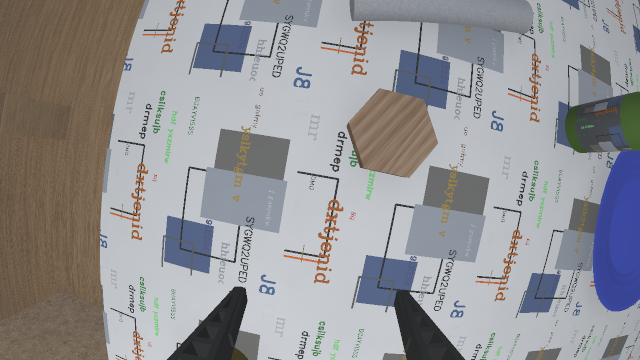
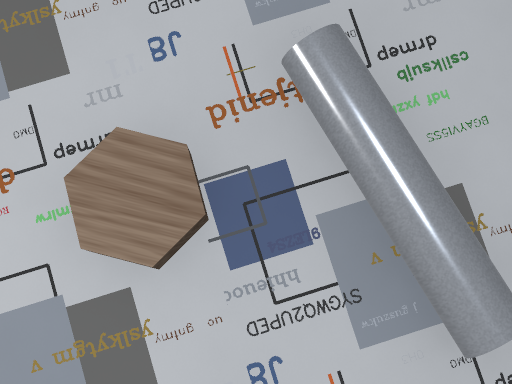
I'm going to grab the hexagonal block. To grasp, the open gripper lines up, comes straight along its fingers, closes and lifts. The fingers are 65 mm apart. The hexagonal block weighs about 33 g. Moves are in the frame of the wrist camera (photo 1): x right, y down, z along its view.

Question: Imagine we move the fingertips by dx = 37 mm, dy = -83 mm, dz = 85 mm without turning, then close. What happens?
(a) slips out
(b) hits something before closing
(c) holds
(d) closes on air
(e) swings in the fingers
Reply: b

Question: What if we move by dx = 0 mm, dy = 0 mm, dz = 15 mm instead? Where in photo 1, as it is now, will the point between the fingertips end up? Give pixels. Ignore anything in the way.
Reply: (320, 286)

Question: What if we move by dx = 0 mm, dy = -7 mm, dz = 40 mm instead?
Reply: (320, 259)
